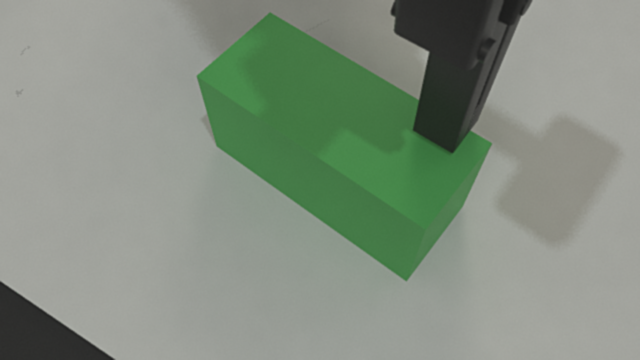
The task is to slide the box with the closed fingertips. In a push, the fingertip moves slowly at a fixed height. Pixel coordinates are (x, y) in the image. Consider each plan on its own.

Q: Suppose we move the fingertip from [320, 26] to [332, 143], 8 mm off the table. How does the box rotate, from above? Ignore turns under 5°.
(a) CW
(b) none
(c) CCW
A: c

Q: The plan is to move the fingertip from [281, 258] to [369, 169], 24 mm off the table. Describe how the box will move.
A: It slides, and turns counterclockwise by about 25° (seen from above).

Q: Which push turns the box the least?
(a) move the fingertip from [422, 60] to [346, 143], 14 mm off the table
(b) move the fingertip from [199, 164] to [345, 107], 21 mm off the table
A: (a)

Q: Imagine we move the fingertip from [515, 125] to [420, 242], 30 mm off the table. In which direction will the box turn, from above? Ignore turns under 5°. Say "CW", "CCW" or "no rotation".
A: CW

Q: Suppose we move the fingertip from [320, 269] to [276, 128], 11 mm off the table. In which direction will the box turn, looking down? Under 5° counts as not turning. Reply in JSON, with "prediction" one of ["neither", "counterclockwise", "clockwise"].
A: {"prediction": "clockwise"}

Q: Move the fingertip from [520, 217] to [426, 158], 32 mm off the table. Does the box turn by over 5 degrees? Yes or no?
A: No

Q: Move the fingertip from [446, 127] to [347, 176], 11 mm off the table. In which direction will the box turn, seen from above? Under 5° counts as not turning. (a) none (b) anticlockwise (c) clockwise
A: c

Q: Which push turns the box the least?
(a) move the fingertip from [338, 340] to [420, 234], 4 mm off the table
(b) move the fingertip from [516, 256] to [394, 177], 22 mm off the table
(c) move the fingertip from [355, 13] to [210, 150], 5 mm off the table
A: (b)
